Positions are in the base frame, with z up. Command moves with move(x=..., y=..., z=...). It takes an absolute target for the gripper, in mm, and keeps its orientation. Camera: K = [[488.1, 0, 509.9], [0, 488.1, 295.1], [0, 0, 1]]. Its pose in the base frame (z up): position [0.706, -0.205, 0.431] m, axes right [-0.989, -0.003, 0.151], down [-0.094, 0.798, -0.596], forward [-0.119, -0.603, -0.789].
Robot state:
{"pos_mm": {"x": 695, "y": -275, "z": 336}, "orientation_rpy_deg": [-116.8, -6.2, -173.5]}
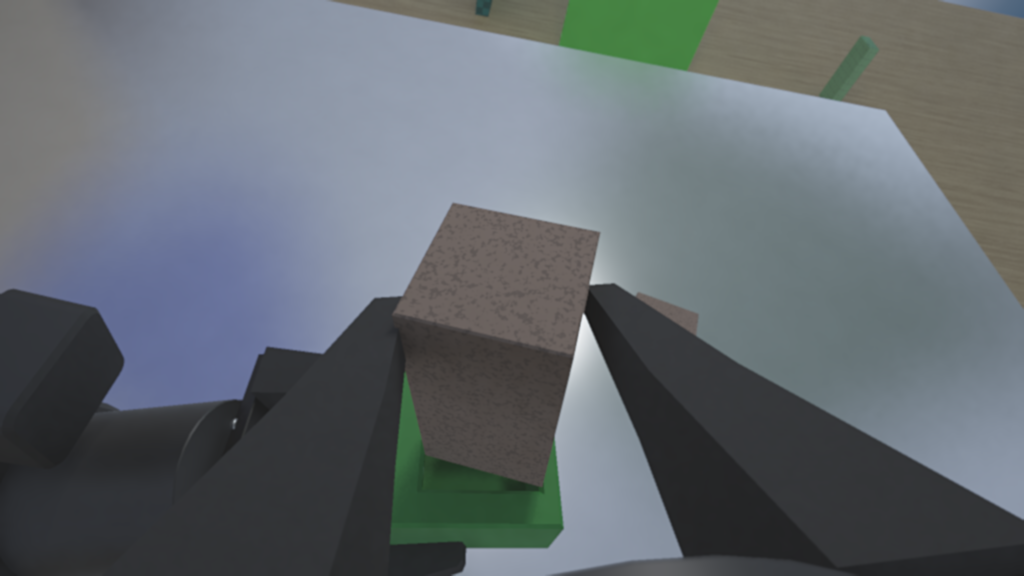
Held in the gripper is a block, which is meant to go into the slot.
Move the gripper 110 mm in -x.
move(x=585, y=-275, z=336)
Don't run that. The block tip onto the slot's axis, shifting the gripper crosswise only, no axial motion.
move(x=699, y=-275, z=336)
